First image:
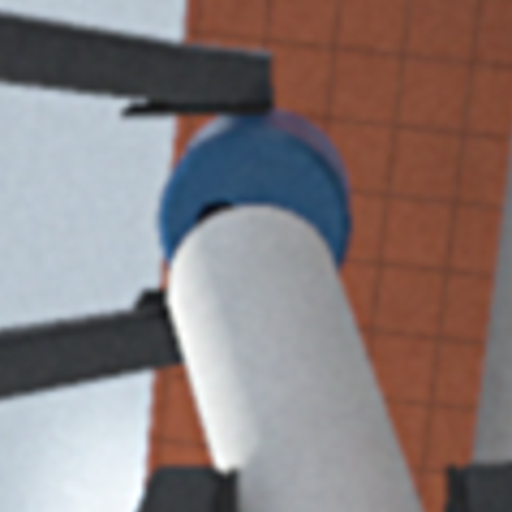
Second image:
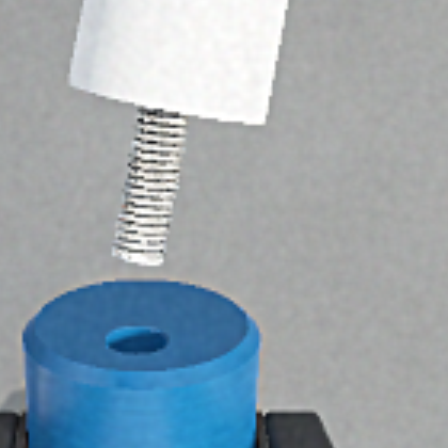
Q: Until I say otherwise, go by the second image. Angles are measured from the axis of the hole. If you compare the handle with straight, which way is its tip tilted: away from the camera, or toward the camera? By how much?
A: Toward the camera, 10 degrees

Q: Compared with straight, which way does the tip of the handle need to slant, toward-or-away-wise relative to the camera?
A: Away from the camera

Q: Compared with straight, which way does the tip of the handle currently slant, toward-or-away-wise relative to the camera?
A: Toward the camera

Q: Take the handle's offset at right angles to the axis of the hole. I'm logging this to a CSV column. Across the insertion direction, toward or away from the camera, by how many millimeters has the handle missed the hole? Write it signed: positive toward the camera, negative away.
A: -4

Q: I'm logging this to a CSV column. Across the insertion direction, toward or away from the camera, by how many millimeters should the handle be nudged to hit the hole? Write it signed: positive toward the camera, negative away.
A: 4

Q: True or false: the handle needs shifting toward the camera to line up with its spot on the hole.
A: True

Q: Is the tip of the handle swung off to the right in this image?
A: No.

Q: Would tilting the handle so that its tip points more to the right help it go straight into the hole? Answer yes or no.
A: yes
